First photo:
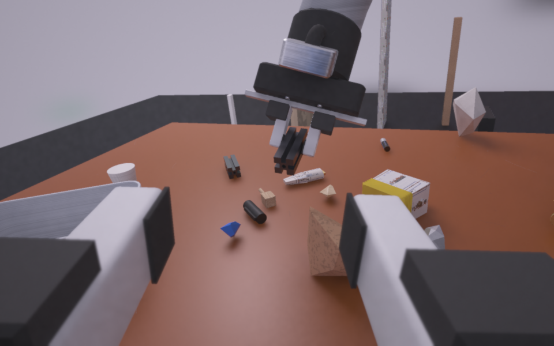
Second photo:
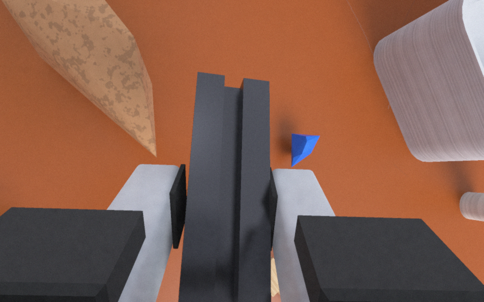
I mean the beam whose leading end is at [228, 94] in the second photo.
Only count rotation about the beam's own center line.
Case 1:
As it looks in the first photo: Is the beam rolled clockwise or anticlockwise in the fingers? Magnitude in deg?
Anticlockwise, 9°
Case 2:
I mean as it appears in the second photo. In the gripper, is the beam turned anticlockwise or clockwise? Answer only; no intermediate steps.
Clockwise
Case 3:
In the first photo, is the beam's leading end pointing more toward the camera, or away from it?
Toward
